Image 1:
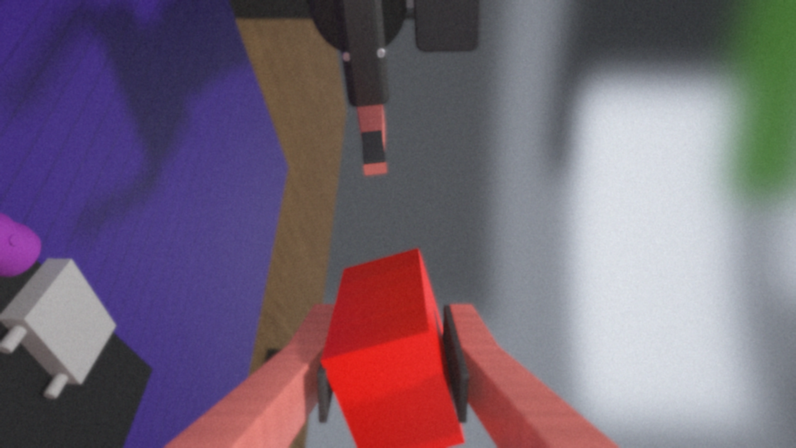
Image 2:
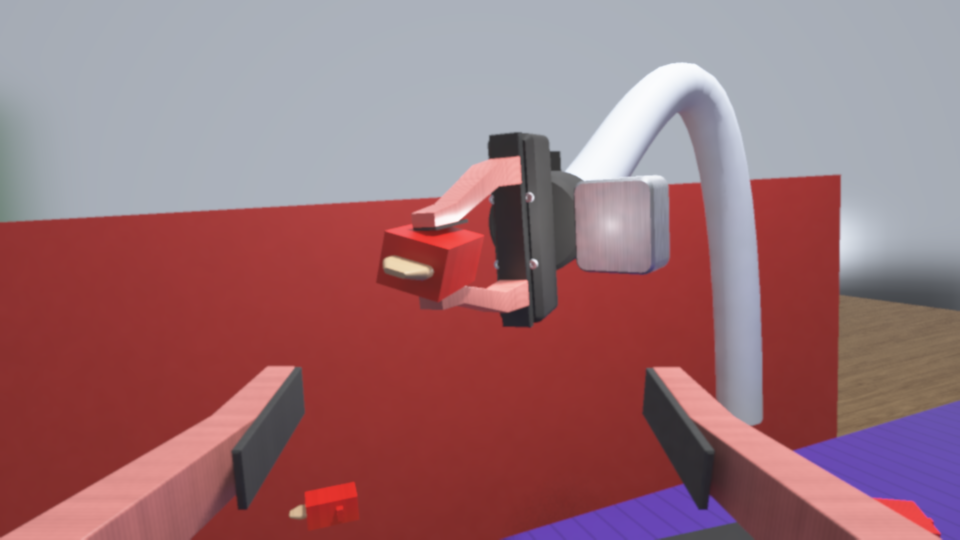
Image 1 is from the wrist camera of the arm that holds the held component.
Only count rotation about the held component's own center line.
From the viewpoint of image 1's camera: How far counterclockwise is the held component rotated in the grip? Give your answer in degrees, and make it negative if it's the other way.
17
